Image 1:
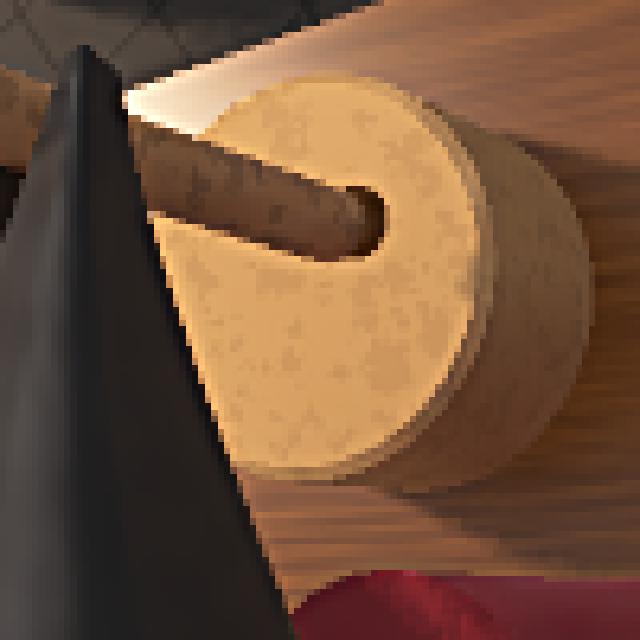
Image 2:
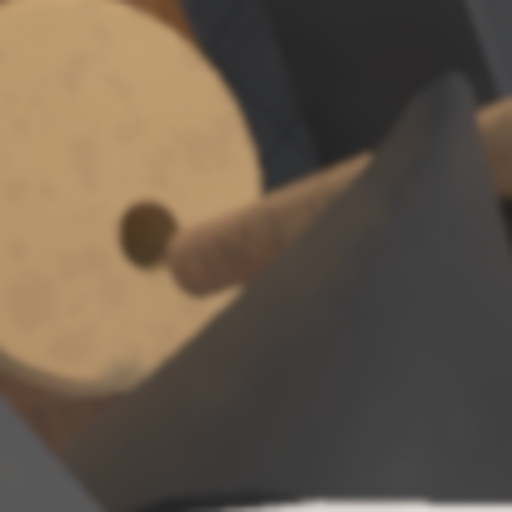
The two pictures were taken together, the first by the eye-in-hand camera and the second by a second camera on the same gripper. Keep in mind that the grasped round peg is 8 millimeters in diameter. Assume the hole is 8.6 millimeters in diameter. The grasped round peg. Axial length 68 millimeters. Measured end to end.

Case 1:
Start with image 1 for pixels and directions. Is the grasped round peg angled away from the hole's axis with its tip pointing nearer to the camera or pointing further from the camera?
Nearer

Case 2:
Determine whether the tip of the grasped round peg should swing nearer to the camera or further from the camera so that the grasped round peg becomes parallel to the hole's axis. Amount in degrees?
3 degrees further

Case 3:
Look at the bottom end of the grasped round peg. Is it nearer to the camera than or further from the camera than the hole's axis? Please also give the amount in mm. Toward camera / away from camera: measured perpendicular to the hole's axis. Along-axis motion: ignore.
5.3 mm nearer

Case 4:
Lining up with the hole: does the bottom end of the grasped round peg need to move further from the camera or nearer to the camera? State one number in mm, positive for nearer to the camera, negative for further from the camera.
-5.3
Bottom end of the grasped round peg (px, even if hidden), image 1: (333, 227)
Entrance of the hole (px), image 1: (354, 222)
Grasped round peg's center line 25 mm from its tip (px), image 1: (191, 180)
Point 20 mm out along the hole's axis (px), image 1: (259, 191)
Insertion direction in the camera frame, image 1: [0.53, 0.23, 0.82]
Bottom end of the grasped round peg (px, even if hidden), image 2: (196, 263)
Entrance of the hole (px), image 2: (149, 236)
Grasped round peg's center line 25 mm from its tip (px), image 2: (332, 214)
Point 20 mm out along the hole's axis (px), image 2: (244, 207)
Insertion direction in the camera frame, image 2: [-0.65, 0.20, 0.73]
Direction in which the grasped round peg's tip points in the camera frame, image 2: [-0.66, 0.25, 0.71]
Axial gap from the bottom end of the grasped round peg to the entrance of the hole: 12.7 mm
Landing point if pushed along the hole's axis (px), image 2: (137, 279)
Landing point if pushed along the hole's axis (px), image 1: (390, 245)
